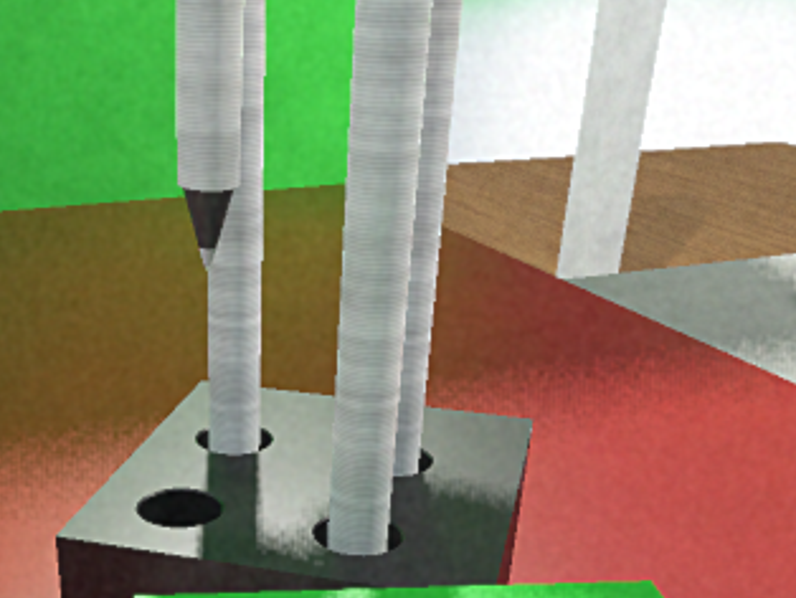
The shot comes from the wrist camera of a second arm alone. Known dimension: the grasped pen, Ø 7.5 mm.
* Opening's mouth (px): (180, 507)
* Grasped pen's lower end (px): (207, 266)
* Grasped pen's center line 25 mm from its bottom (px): (209, 42)
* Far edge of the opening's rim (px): (180, 488)
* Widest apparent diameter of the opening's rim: 84 px
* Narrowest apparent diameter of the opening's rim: 38 px
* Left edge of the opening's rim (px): (138, 508)
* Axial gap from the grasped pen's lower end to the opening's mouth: 29 mm
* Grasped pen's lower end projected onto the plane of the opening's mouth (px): (209, 480)
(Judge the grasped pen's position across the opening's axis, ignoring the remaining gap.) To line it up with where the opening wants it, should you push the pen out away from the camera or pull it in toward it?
Pull in
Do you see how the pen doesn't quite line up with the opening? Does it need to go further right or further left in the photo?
It needs to go further left.
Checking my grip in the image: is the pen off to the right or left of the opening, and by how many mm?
Right, 4 mm
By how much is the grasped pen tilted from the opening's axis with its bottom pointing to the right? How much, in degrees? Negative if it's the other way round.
-1.3
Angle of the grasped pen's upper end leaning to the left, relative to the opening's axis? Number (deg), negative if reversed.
-1.3
